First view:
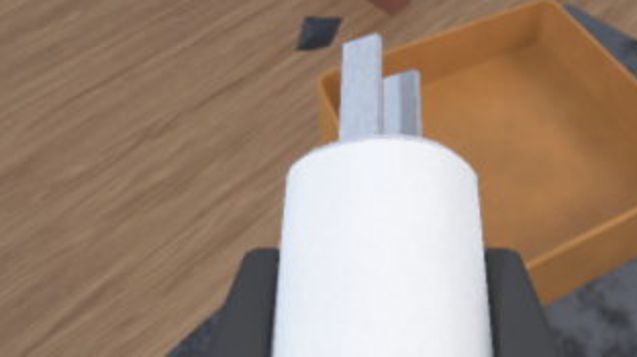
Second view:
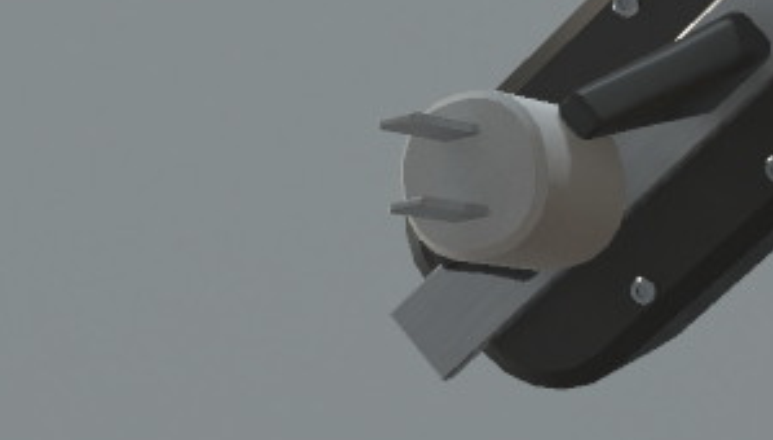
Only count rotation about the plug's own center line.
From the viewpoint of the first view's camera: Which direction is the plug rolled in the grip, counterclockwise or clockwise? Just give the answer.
counterclockwise
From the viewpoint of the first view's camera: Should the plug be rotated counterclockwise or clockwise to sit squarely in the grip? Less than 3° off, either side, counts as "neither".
clockwise
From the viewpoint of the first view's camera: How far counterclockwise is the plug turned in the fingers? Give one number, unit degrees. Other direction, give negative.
30
